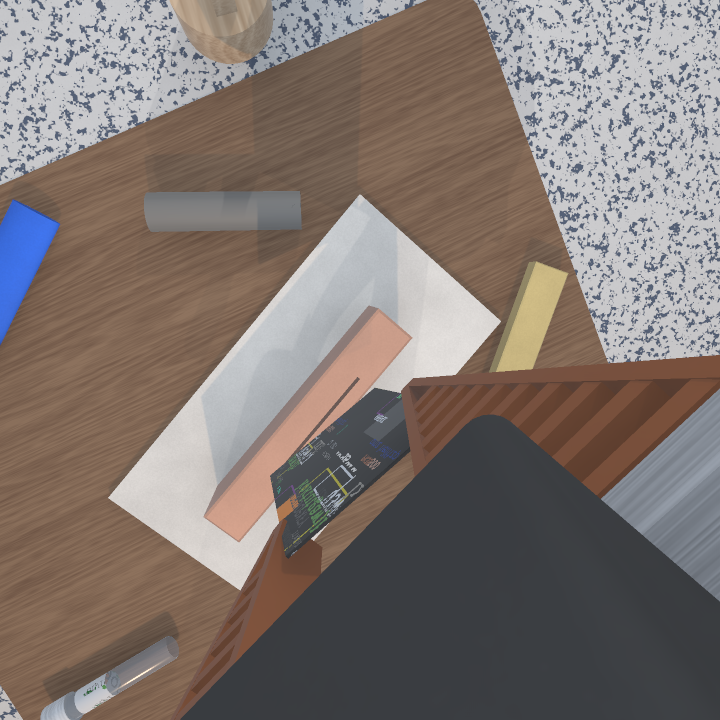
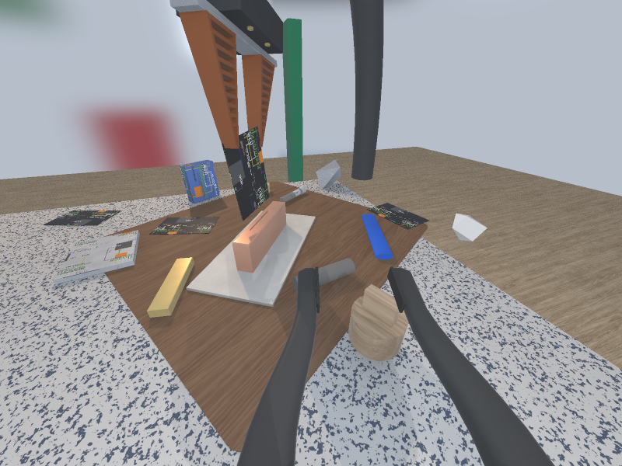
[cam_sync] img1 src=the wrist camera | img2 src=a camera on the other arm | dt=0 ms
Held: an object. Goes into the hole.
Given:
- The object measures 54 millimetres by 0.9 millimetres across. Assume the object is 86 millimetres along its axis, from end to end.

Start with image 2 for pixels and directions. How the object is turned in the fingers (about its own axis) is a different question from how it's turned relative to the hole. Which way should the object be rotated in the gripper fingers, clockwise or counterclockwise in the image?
Counterclockwise

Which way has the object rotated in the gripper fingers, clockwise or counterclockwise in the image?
Clockwise

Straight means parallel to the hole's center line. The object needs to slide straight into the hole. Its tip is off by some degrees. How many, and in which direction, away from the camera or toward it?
9 degrees, away from the camera.

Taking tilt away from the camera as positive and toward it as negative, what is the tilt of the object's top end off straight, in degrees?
-9°

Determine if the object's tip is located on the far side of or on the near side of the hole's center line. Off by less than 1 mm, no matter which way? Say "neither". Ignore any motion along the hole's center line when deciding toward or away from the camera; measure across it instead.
near side

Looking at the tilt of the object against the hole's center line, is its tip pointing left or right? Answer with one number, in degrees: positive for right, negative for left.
+4

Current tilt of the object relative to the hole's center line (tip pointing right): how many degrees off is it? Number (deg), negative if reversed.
+4

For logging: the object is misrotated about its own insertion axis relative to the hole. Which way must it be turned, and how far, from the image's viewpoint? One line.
counterclockwise 12 degrees

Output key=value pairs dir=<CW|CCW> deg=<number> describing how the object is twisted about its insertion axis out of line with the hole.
dir=CW deg=12
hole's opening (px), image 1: [318, 426]
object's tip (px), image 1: [324, 431]
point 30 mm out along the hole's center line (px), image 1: [319, 447]
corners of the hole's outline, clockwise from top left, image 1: [356, 378], [358, 380], [280, 473], [277, 471]
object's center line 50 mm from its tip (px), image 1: [347, 453]
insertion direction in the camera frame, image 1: [-0.10, -0.14, 0.99]
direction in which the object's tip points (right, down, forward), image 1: [-0.21, 0.00, 0.98]
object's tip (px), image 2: [257, 208]
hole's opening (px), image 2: [259, 219]
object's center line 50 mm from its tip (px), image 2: [248, 169]
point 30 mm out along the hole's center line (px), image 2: [256, 197]
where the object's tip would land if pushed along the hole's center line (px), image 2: [258, 221]
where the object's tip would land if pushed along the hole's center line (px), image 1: [322, 420]

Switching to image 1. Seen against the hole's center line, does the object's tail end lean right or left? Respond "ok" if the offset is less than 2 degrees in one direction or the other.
right

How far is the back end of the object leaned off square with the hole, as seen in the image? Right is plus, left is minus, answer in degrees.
6°
